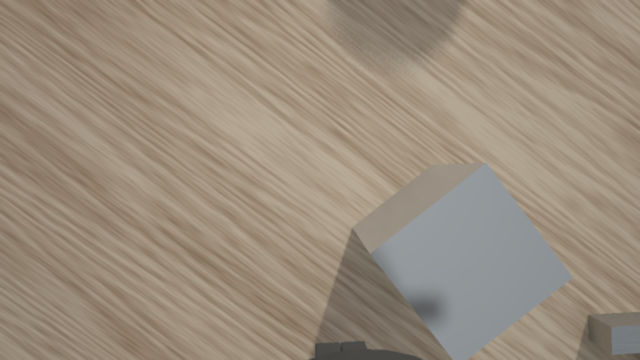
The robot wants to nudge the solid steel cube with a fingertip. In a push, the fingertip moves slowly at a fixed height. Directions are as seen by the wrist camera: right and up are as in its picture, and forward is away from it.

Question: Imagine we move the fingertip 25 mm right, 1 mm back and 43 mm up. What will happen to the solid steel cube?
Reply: It slides, and turns clockwise by about 25° (seen from above).

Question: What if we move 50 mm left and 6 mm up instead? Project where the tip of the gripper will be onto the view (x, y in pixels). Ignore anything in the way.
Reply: (216, 335)

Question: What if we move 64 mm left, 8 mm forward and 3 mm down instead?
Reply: (192, 348)
